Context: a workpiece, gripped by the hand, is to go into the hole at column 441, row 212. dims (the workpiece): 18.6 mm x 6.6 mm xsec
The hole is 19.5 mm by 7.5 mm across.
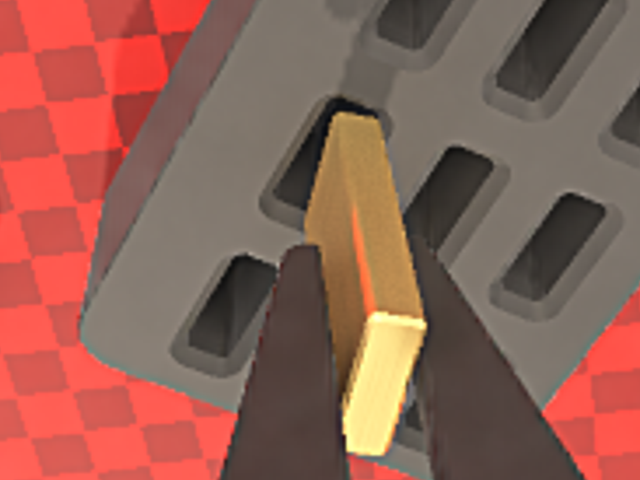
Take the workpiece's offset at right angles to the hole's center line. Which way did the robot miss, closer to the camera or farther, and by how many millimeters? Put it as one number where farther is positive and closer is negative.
-9 mm
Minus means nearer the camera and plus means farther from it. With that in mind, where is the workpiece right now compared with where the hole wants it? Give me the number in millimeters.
-9 mm
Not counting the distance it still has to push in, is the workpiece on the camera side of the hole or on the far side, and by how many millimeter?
On the camera side, 9 mm.
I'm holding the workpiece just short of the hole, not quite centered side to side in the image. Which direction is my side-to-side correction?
Rightward.
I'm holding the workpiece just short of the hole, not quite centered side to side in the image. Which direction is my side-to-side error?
Leftward.
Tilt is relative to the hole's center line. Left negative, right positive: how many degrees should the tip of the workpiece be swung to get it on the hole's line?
5°
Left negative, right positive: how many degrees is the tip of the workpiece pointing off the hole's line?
-5°
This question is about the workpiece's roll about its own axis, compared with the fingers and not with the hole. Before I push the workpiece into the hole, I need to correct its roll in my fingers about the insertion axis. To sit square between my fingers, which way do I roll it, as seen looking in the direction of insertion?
Counterclockwise
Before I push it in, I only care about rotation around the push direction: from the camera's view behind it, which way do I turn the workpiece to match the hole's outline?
Clockwise
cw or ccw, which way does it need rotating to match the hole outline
cw
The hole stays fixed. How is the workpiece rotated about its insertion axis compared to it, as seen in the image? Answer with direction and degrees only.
counterclockwise 13 degrees
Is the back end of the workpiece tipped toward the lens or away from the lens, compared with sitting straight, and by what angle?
Toward the lens, 4°
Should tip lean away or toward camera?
toward
